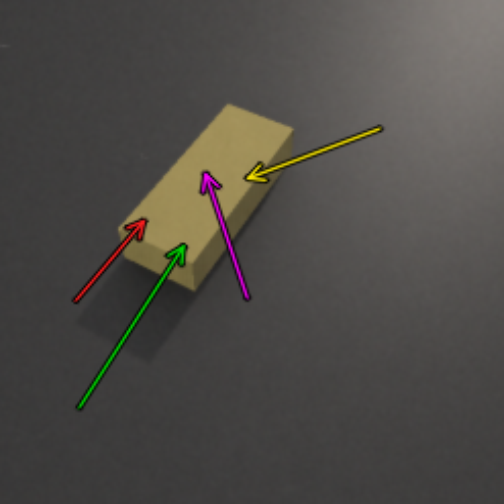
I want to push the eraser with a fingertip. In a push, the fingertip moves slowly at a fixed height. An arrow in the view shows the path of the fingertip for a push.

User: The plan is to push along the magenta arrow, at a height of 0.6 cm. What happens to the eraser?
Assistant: It slides, and turns clockwise by about 30° (seen from above).
